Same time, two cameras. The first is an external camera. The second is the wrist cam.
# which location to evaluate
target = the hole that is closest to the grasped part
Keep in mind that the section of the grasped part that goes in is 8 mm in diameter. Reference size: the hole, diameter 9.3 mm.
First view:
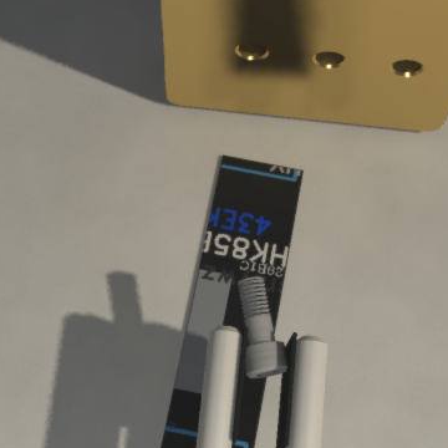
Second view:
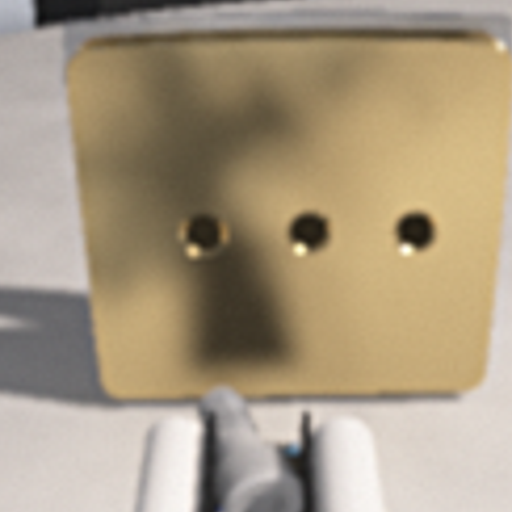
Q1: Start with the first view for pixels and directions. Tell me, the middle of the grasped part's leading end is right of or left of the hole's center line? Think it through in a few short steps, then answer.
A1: Tip at (250, 280), hole at (252, 51)
Gap along the axis ≈ 76.4 mm
Pushed straight in, it lands at (272, 52)
Its miss has a component of 20.4 px right
Scale that way ≈ 3.1 px/mm
Offset = 20.4 / 3.1 = 6.6 mm
Answer: Right

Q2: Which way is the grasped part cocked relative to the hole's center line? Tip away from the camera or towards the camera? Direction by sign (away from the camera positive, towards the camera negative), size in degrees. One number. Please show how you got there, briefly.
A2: If it were straight, the grasped part would be seen about 74° from end-on
It's seen about 76° from end-on
Its tail end leans 76 - 74 = 2° away from the camera, so its tip points towards the camera
Answer: -2

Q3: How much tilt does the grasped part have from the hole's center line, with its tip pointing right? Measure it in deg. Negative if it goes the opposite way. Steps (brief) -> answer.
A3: Tip at (250, 280)
20 mm back along its center line: (262, 347)
If it were straight, that would be at (244, 347)
The difference has a component of 18.9 px right
At about 3.49 px/mm, that's 18.9 / 3.49 = 5.4 mm
Its tail end leans asin(5.4 / 20) = 16° that way, so its tip points left
Answer: -16

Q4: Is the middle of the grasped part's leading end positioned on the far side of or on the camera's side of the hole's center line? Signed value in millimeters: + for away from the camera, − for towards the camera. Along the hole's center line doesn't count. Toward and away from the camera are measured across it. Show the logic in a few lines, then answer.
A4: The first view: tip at (250, 280), hole at (252, 51)
The second view: tip at (220, 407), hole at (203, 235)
Let g be the gap along the axis, d the offset away from the first view's camera, and s the offset to the right in the first view
s ≈ 6.6 mm
In the first view it looks 66.3 mm out along the axis: 0.87 g + 0.49 d - 0.01 s = 66.3
In the second view it looks 27.9 mm out along the axis: 0.39 g + 0.9 d - 0.18 s = 27.9
Solving: g = 76.8 mm, d = -1.0 mm
Answer: -1.0

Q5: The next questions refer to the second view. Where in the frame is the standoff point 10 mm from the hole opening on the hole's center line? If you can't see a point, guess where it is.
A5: (201, 252)

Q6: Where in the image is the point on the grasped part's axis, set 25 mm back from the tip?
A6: (261, 498)

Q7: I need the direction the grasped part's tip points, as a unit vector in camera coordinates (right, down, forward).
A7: [-0.27, -0.59, 0.76]

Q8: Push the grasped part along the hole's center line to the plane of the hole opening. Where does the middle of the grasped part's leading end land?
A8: (231, 230)
